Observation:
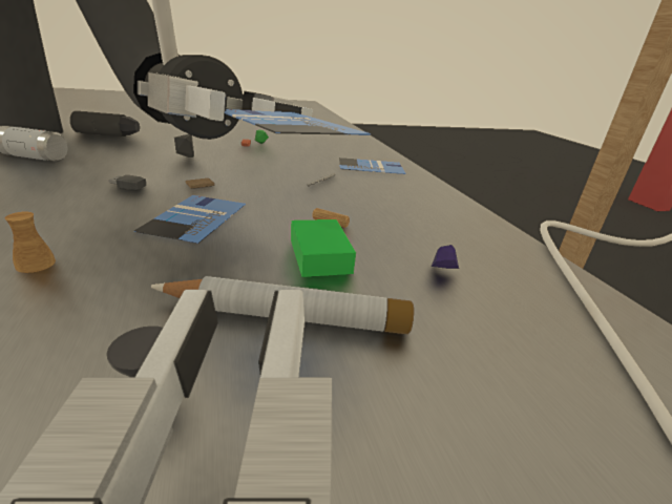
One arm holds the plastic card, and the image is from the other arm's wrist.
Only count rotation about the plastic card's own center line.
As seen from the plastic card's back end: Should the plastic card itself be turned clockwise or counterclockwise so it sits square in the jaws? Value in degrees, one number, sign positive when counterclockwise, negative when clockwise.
6

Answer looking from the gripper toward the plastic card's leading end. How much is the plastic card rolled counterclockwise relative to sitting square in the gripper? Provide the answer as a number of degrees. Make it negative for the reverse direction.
-6

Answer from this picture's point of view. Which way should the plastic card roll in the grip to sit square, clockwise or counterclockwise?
Clockwise

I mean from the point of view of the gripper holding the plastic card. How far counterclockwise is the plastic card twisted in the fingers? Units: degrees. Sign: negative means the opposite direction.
-6
